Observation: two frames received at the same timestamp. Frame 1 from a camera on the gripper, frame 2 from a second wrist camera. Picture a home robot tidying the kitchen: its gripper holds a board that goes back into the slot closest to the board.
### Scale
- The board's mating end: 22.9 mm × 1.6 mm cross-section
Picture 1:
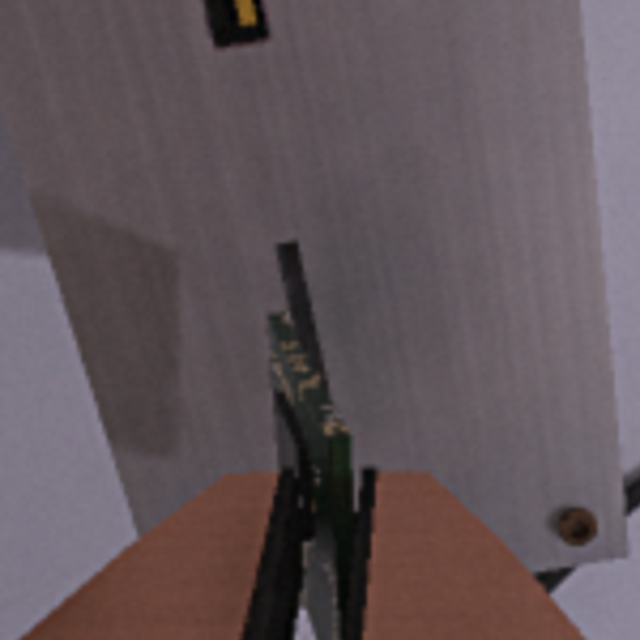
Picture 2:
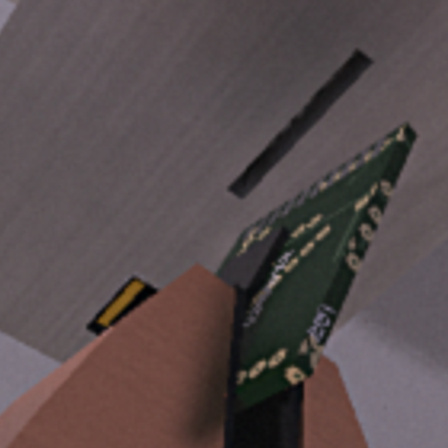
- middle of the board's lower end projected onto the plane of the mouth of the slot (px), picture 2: [332, 127]
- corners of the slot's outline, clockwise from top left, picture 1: [274, 244], [297, 240], [343, 453], [321, 456]
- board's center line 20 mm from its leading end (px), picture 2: [256, 309]
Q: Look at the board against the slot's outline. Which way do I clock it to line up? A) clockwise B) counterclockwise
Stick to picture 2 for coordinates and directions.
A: B
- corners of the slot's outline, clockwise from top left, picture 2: [357, 48], [374, 61], [242, 200], [226, 189]
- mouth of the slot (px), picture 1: [310, 353]
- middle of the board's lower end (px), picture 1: [283, 430]
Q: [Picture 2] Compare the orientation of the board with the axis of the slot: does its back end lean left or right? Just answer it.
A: left
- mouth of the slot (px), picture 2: [296, 129]
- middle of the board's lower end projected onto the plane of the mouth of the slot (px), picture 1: [288, 382]
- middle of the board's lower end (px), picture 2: [325, 184]
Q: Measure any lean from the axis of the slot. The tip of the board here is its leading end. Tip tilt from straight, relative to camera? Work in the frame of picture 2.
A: 1.9° away from the camera.
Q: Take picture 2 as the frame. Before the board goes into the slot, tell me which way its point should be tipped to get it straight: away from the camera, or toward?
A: Toward
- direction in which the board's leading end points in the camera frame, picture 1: [-0.26, -0.37, 0.89]
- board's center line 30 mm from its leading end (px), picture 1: [339, 568]
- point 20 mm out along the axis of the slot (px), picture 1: [302, 446]
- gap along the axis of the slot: 11 mm
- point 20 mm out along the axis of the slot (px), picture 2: [275, 246]
